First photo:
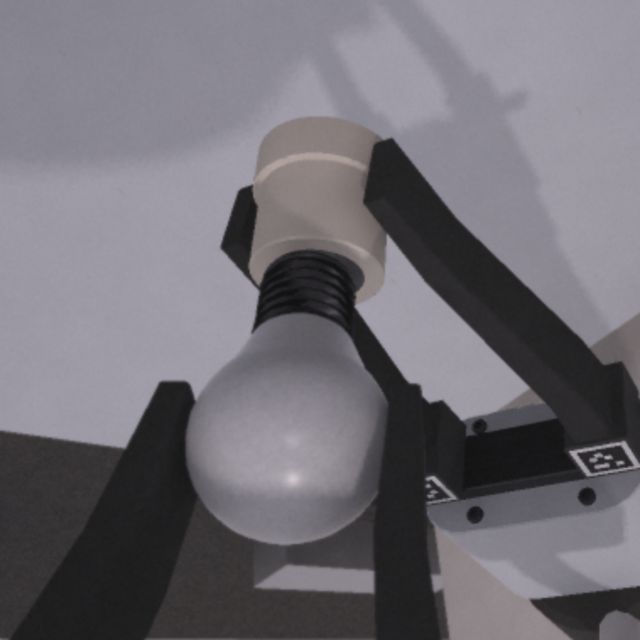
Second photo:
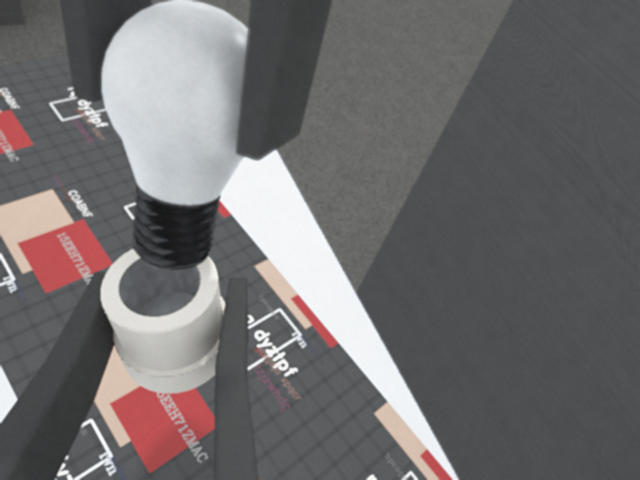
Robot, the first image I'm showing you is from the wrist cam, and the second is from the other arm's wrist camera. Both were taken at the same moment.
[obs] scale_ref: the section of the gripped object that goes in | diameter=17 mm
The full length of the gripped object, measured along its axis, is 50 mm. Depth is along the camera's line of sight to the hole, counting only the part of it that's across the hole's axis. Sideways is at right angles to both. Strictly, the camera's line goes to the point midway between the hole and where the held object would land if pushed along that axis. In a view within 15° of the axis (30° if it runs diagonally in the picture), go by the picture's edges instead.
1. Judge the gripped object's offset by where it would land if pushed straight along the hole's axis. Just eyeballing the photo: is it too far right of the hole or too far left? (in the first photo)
It's too far left.
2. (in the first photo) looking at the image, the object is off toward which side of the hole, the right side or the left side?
the left side
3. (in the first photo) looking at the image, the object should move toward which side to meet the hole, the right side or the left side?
the right side
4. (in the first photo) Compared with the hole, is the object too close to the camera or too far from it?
Too close
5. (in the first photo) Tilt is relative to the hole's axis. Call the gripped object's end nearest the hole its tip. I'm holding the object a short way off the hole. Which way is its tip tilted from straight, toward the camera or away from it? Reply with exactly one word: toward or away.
away
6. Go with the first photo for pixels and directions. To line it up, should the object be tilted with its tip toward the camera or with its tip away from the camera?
Tilt it 18° with its tip toward the camera.
